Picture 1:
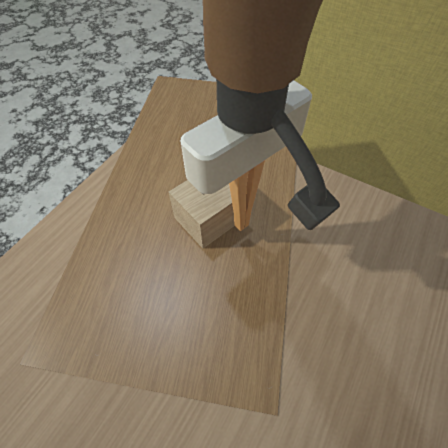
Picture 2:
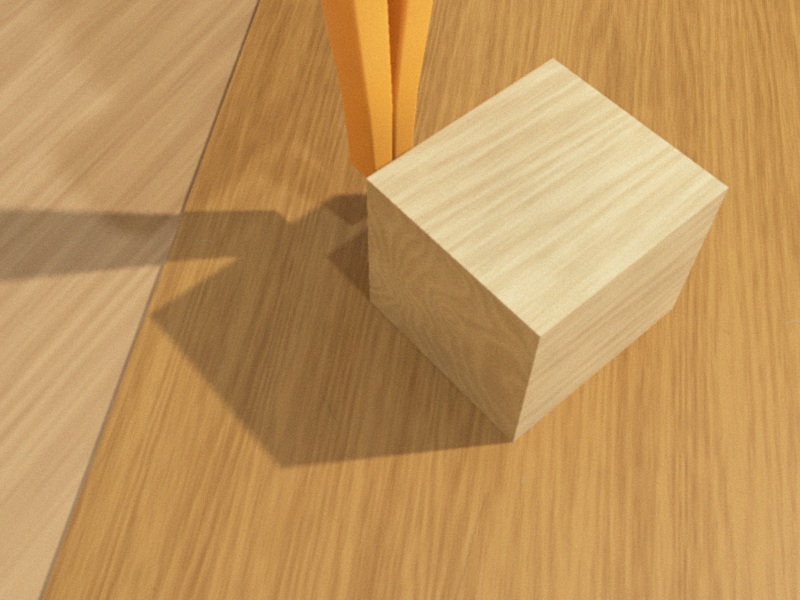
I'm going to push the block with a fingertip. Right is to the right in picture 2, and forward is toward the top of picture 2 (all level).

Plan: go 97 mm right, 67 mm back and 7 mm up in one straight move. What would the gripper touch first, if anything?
The block
